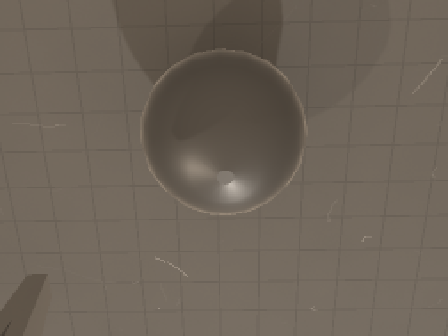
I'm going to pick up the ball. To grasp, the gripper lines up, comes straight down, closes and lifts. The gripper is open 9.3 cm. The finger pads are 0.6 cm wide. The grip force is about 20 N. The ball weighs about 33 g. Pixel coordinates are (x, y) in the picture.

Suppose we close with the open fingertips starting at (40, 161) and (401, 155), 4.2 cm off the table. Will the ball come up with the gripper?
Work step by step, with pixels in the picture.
Way in: clear.
The fingers overlap it by 0.5 cm from their tips.
They meet a corner or a slope.
That's too steep for friction to hold.
Answer: No
